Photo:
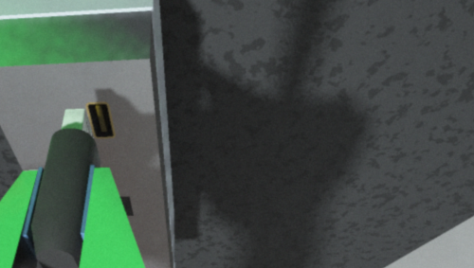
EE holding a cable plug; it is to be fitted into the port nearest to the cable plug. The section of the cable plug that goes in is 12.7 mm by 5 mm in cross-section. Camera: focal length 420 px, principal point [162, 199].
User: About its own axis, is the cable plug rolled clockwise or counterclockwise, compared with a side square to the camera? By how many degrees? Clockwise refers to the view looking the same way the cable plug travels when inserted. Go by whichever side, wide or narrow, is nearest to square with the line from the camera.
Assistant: 19.2° counterclockwise
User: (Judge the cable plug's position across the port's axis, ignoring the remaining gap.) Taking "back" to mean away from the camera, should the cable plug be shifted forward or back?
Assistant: back
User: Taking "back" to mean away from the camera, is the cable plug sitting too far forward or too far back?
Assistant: too far forward
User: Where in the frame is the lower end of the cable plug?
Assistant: [81, 127]
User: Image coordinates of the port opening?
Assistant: [101, 121]
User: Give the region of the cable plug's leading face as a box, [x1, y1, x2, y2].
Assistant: [64, 107, 95, 146]
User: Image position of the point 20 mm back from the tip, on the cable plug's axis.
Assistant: [70, 190]
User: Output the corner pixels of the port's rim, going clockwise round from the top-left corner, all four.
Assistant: [87, 104], [106, 103], [114, 136], [95, 137]
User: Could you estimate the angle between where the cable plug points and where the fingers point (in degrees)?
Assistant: 1.2
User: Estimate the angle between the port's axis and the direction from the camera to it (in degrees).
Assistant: 43.3
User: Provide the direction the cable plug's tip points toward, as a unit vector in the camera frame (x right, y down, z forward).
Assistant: [0.00, -0.80, 0.60]
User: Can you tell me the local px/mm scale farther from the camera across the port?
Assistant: 2.5
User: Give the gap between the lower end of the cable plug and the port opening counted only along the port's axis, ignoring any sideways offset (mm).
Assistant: 16.6
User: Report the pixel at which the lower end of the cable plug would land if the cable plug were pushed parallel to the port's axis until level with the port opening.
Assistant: [88, 85]
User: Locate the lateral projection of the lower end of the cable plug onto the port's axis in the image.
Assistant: [95, 162]
